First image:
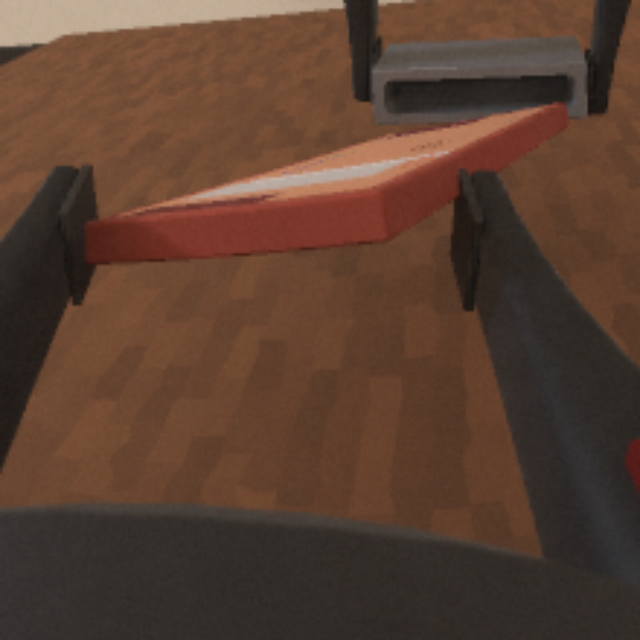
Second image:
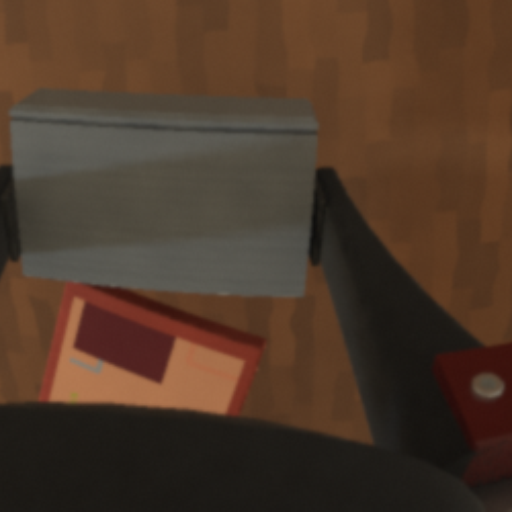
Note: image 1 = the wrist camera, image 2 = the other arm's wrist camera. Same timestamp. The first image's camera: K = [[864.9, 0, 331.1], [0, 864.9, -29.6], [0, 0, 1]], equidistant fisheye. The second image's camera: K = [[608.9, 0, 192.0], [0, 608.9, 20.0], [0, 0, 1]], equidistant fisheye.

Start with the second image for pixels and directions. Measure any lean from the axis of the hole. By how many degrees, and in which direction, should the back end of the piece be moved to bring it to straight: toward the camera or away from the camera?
9°, away from the camera

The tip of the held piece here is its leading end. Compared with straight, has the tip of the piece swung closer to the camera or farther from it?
farther

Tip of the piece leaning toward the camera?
No

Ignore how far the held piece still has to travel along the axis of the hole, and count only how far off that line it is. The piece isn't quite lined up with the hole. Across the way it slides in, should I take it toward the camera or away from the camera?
toward

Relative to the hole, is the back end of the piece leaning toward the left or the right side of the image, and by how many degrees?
Toward the left side, 15 degrees
